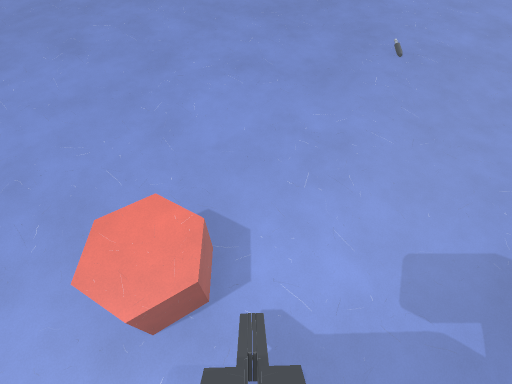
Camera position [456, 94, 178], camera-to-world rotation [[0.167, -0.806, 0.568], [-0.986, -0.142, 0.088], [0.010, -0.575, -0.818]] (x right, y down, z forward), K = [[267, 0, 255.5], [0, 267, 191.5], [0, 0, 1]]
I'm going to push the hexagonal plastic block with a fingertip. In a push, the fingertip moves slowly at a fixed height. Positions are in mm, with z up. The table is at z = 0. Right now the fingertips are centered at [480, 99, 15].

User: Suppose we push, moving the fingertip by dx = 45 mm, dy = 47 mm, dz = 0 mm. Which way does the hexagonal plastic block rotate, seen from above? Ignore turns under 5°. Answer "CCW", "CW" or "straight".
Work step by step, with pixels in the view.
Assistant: The push goes from [251, 324] to [193, 237].
In the view, it goes mostly up.
The center of mass is at [154, 262]. Projected to the push's height, it's at [157, 266].
The push's line passes right of the center of mass.
Pushing up, right of the center of mass, turns it counterclockwise.
Answer: CCW
